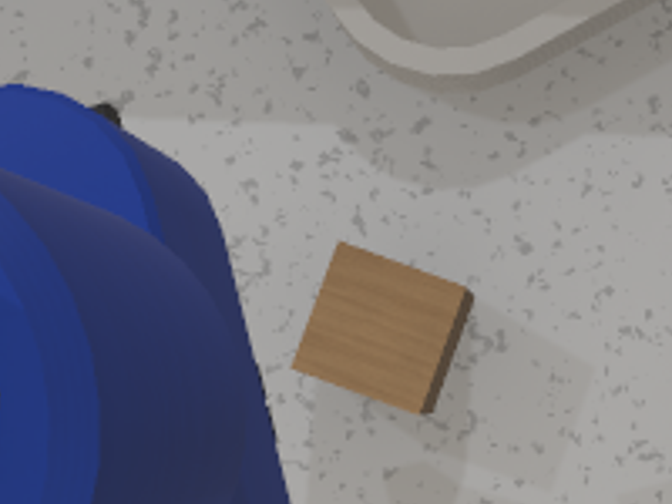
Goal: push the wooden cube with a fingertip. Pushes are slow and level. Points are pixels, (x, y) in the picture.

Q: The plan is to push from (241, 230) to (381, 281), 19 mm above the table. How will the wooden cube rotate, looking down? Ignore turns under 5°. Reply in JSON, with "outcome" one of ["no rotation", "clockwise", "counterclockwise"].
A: {"outcome": "clockwise"}
